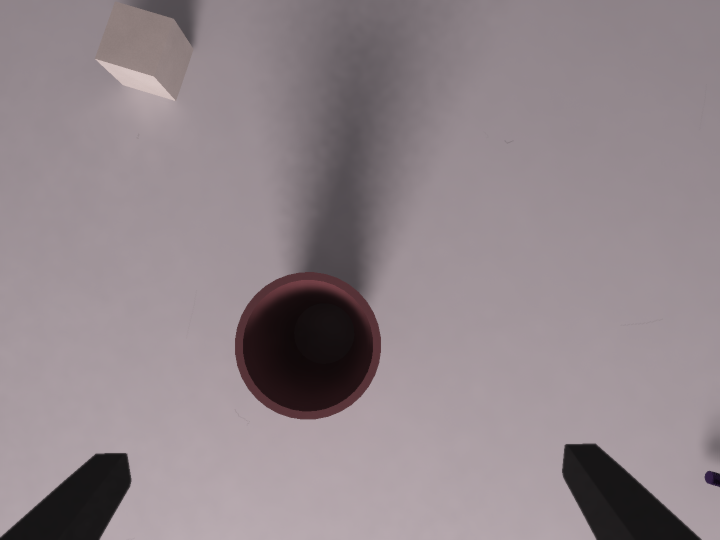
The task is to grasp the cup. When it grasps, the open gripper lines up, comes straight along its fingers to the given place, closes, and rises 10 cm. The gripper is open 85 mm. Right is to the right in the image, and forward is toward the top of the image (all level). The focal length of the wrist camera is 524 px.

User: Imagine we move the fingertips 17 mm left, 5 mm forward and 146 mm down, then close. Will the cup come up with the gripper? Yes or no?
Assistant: Yes

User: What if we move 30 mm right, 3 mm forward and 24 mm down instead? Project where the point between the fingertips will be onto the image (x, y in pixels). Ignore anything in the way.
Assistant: (473, 420)

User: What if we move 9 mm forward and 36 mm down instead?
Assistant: (350, 387)
